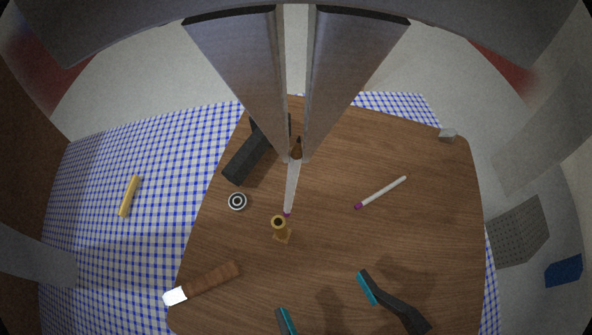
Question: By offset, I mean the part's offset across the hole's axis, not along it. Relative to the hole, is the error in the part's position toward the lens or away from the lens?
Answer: Away from the lens

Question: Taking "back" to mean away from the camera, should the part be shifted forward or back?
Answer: forward

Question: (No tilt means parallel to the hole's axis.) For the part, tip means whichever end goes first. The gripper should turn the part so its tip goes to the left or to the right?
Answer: So the tip goes to the right.

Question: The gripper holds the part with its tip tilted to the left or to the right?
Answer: The tip is tilted to the left.

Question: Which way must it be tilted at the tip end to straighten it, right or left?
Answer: right

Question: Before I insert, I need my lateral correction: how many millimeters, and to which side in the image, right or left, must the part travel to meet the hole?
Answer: 10 mm, left

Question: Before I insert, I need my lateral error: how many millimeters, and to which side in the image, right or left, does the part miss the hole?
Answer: 10 mm, right
